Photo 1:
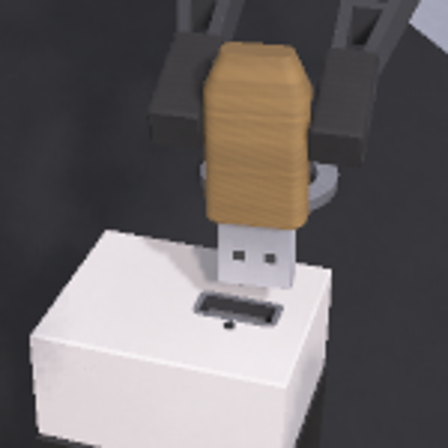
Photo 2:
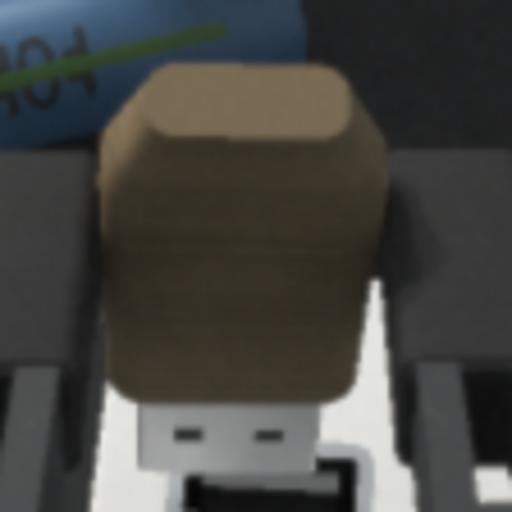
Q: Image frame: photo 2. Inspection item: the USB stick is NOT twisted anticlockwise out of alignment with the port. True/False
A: False
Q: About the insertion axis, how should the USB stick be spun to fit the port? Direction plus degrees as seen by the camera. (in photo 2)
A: CW 4°
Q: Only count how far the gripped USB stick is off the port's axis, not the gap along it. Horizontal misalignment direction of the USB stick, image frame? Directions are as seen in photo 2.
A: left
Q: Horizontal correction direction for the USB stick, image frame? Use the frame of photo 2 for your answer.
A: right
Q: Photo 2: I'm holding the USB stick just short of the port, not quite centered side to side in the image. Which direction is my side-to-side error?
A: Leftward.
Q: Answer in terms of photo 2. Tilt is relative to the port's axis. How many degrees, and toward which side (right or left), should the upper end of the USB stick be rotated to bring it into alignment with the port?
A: 2° to the left
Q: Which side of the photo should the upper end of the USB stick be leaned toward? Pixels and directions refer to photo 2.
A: The left.
